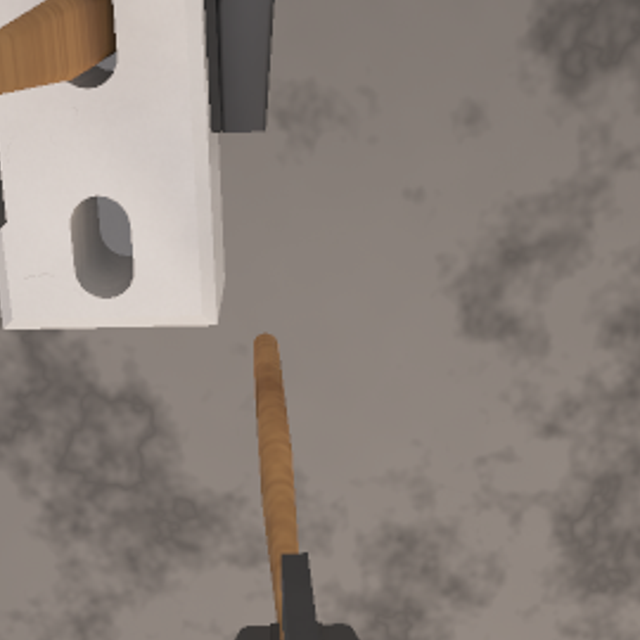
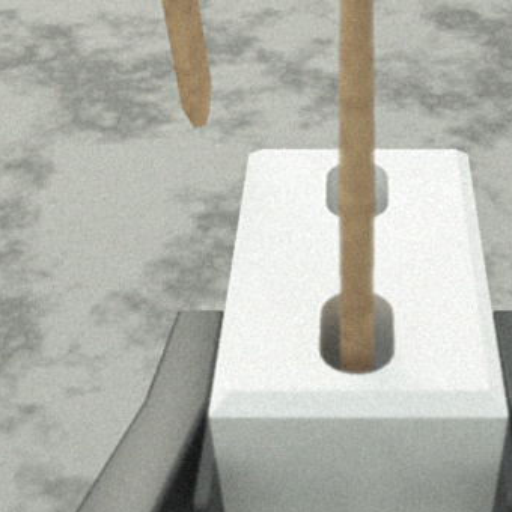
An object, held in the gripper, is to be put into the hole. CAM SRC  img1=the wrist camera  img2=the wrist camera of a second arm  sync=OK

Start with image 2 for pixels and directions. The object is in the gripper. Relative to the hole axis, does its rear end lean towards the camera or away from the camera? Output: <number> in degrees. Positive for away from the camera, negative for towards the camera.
0

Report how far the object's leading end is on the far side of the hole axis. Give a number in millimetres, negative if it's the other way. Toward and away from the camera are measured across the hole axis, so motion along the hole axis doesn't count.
21.9

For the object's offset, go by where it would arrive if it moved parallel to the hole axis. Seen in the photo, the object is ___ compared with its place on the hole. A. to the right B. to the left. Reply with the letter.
B

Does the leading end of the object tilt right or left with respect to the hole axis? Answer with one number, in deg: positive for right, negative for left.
2

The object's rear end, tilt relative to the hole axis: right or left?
left
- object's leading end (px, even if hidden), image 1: [265, 358]
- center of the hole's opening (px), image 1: [102, 248]
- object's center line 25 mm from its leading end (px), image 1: [269, 403]
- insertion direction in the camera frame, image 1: [-0.02, -0.46, 0.89]
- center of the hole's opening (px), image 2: [357, 189]
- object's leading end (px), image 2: [200, 117]
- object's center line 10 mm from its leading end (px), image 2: [191, 63]
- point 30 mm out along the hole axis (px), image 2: [357, 4]
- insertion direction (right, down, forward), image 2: [0.00, 0.70, 0.71]
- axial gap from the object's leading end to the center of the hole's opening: 1.9 mm
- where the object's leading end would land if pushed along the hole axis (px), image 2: [202, 127]
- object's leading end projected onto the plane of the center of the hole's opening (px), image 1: [265, 355]

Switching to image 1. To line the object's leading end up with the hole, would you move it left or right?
left

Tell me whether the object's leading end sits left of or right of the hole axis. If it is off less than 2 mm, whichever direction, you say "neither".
right
